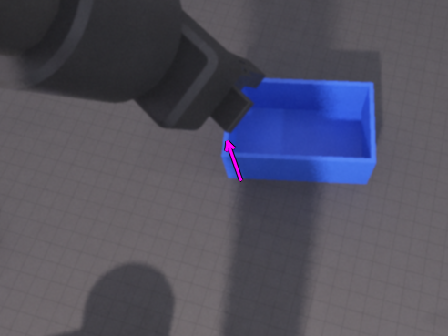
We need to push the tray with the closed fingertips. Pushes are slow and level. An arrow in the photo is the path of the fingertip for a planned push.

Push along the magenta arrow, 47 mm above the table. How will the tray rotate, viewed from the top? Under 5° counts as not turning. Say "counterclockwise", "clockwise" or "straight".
clockwise
